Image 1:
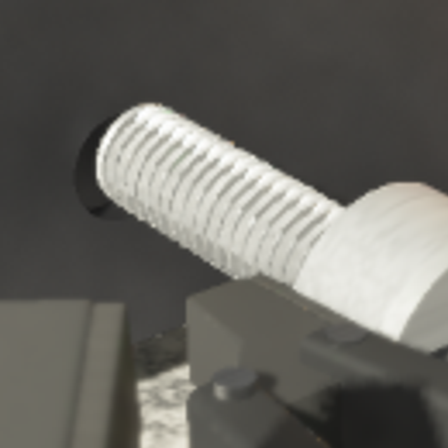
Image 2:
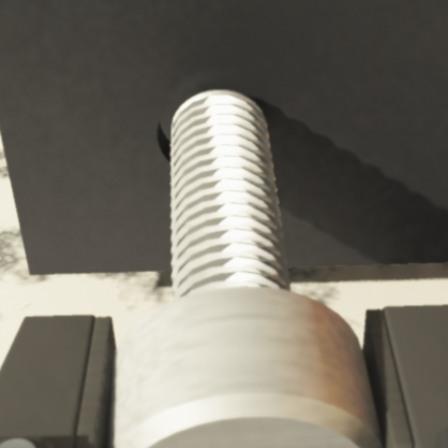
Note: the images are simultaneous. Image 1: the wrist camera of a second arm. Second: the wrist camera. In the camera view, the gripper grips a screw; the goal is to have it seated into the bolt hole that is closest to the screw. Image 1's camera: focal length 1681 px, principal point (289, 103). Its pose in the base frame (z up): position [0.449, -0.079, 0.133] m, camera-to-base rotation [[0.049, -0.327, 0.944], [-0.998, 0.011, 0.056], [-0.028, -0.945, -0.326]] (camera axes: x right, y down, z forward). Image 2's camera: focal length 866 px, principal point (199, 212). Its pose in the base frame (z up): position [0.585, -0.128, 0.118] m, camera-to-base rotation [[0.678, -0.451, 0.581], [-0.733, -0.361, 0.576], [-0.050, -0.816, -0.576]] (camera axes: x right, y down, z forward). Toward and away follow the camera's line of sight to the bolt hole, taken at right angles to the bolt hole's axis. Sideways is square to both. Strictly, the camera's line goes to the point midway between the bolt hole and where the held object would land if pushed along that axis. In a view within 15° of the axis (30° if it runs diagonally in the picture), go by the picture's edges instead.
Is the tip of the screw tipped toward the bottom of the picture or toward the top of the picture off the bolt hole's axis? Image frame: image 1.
Up
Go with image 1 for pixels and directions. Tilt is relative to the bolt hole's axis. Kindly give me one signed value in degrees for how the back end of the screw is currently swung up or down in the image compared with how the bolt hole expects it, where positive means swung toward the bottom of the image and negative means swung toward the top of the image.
+4°
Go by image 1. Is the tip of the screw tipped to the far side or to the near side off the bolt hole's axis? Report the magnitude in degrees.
6° to the near side
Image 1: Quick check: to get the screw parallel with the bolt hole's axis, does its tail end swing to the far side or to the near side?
Near side
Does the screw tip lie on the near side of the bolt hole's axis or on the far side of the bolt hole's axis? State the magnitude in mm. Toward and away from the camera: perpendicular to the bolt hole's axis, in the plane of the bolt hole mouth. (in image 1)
0.6 mm to the far side
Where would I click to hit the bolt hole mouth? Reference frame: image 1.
(122, 167)
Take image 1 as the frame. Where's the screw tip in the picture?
(137, 152)
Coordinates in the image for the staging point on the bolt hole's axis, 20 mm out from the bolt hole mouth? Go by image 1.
(203, 205)
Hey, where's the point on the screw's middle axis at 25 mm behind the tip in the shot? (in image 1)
(248, 218)
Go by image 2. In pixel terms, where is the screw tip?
(218, 127)
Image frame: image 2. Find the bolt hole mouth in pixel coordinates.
(205, 135)
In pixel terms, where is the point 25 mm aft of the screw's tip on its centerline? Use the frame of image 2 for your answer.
(226, 232)
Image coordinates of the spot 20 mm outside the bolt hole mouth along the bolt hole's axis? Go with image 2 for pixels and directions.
(204, 204)
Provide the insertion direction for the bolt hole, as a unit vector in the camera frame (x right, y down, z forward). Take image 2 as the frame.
[0.02, -0.58, 0.82]
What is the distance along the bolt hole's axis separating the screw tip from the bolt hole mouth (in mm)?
1.1
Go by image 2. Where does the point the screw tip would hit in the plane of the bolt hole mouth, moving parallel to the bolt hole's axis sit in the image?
(218, 124)
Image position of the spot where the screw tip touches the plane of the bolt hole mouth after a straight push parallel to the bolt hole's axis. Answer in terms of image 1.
(133, 150)
